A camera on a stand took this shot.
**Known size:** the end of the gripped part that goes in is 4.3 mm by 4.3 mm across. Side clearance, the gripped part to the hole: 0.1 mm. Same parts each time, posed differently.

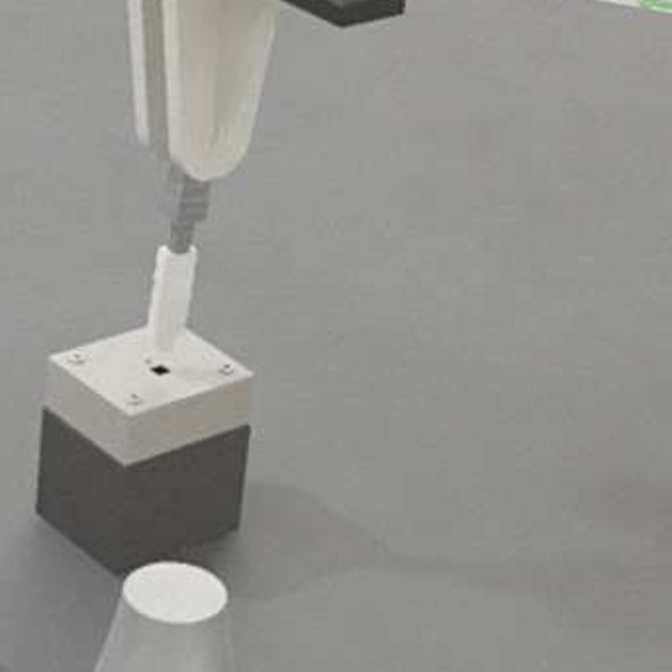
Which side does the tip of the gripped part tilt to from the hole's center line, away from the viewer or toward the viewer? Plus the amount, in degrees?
Away, 3°
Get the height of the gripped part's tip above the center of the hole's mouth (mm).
6.9 mm

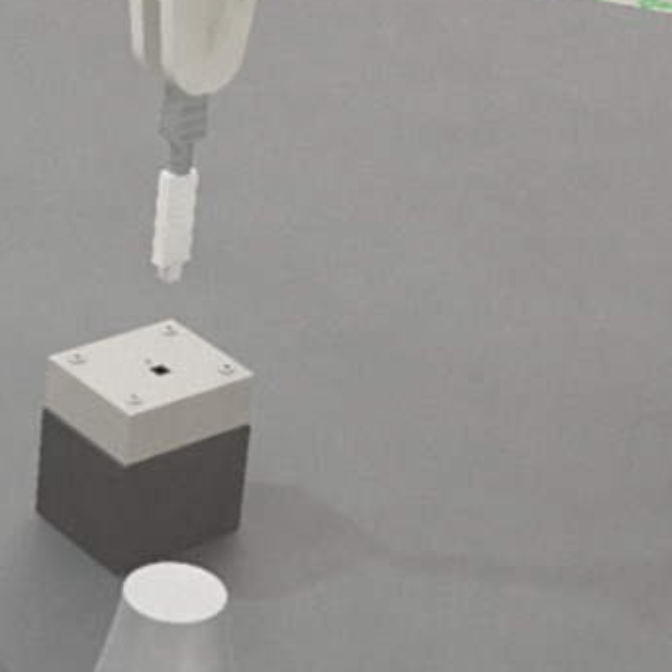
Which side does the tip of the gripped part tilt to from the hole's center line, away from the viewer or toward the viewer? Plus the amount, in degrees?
0°
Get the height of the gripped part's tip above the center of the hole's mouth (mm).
28.5 mm

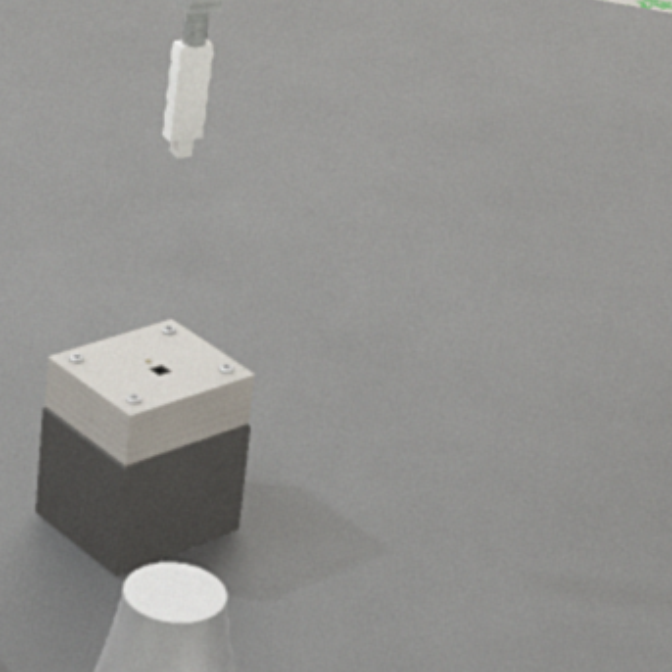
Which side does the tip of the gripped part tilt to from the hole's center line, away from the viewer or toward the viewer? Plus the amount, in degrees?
Away, 2°
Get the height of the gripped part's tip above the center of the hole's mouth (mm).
65.7 mm

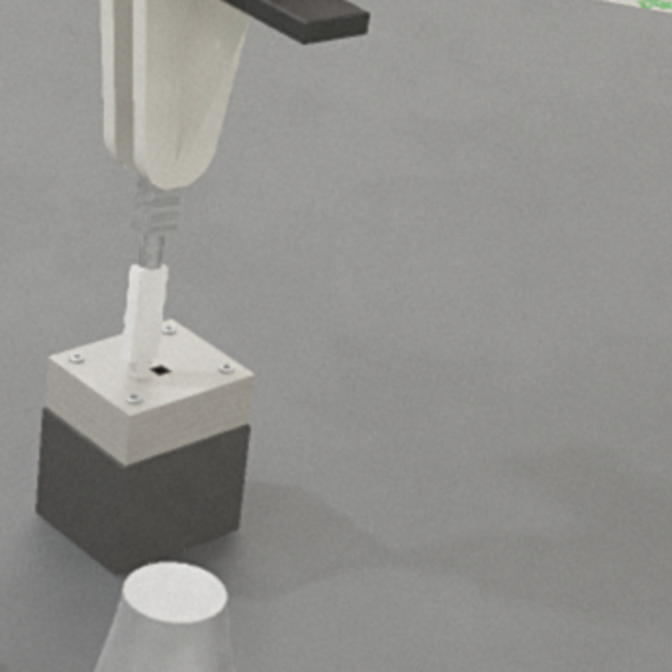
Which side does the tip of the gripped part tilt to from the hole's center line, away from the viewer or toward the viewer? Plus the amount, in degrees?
Toward, 8°
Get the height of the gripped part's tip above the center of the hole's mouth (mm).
0.6 mm

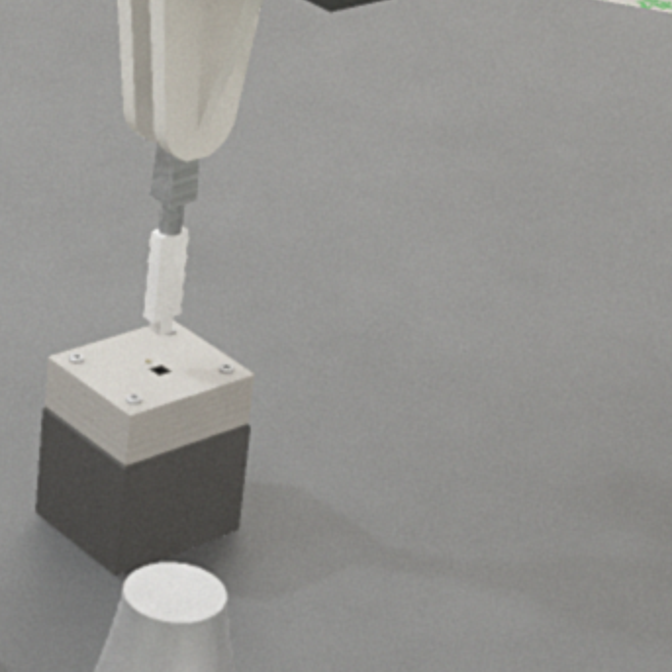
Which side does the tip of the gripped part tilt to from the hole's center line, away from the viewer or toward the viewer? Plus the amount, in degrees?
Away, 4°
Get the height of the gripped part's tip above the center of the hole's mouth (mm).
11.7 mm

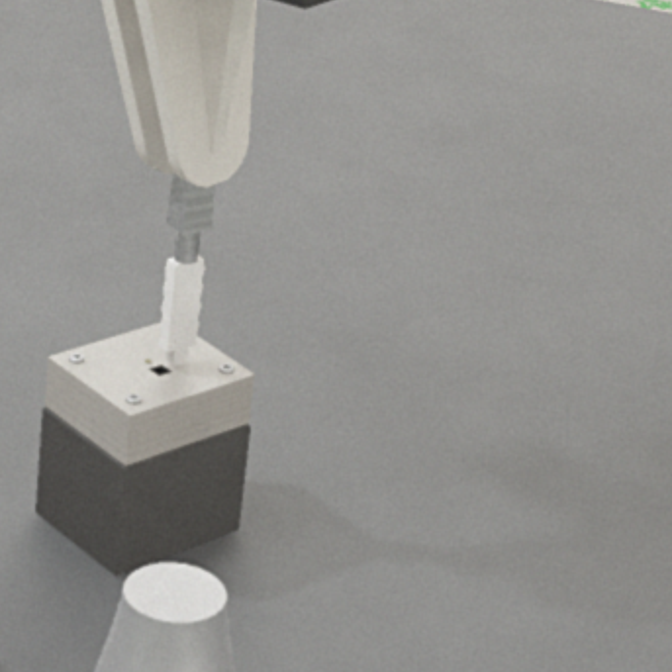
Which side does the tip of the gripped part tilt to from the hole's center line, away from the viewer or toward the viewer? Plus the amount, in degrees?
0°
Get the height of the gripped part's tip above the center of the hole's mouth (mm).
1.4 mm

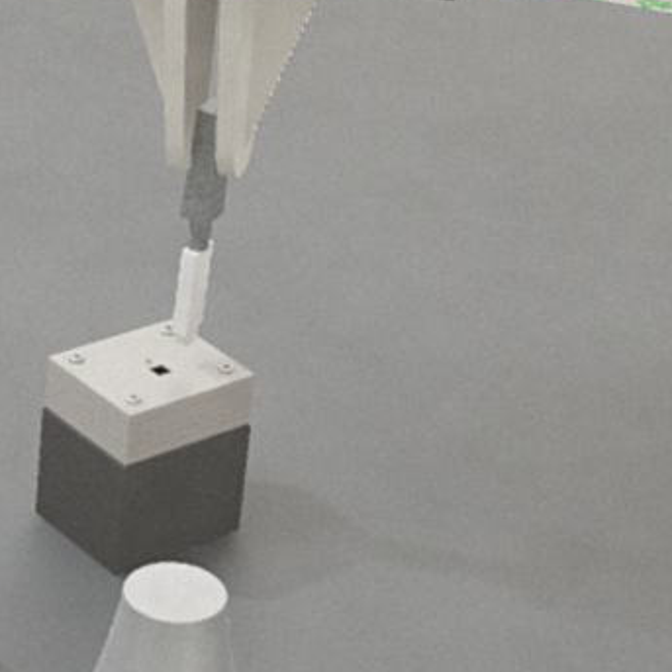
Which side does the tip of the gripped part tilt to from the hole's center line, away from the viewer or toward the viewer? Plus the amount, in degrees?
Away, 7°
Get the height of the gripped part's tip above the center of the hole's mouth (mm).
7.2 mm

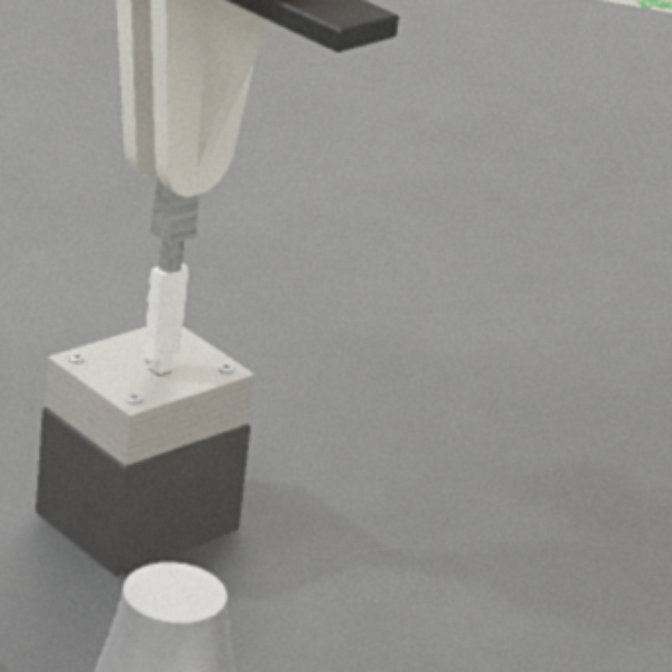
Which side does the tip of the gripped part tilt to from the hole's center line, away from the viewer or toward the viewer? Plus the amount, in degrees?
0°
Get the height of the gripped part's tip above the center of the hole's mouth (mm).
0.2 mm
